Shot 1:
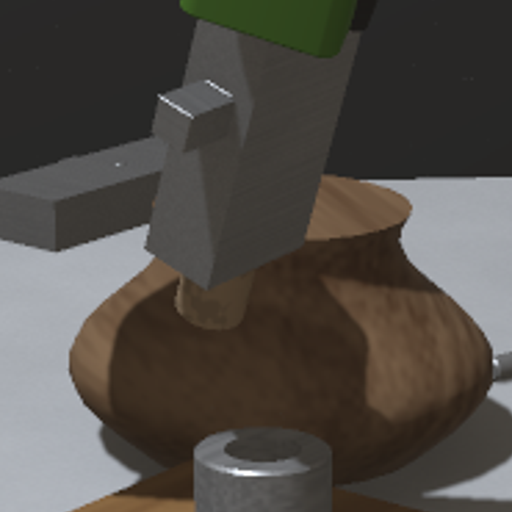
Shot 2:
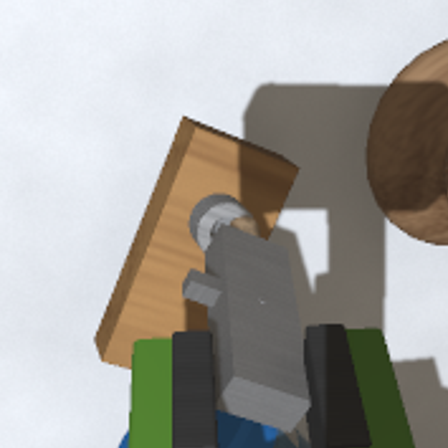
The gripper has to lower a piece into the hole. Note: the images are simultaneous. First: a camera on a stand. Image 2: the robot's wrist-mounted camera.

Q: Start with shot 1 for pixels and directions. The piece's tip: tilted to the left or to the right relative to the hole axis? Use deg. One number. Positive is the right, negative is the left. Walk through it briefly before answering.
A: Tip at (208, 310)
30 mm back along its center line: (268, 75)
If it were straight, that would be at (205, 39)
The difference has a component of 62.7 px to the right
At about 9.65 px/mm, that's 62.7 / 9.65 = 6.5 mm
Its tail end leans asin(6.5 / 30) = 13° that way, so its tip points to the left
Answer: -13
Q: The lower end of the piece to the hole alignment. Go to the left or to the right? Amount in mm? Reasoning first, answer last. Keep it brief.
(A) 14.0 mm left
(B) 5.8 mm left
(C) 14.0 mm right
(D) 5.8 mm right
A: Tip at (208, 310), hole at (263, 448)
Gap along the axis ≈ 15.8 mm
Pushed straight in, it lands at (210, 445)
Its miss has a component of 52.4 px to the left
Scale that way ≈ 9.03 px/mm
Offset = 52.4 / 9.03 = 5.8 mm
Answer: D
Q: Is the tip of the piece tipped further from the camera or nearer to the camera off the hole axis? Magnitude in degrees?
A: 16 degrees further
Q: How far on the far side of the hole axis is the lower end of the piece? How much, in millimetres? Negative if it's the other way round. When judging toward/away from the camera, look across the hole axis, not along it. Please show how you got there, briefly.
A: Shot 1: tip at (208, 310), hole at (263, 448)
Shot 2: tip at (243, 229), hole at (227, 232)
Let g be the gap along the axis, d the offset away from shot 1's camera, and s the offset to the right in shot 1
s ≈ -5.8 mm
In shot 1 it looks 15.2 mm out along the axis: 0.94 g + 0.34 d = 15.2
In shot 2 it looks 3.4 mm across the axis (right is positive): 0.91 d - 0.42 s = 3.4
Solving: g = 15.8 mm, d = 1.1 mm
Answer: 1.1
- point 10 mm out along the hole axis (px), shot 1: (262, 364)
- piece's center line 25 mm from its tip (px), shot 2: (250, 296)
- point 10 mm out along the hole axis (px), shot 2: (238, 245)
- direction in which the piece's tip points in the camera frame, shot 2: [-0.04, -0.65, 0.76]
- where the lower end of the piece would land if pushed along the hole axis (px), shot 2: (225, 210)
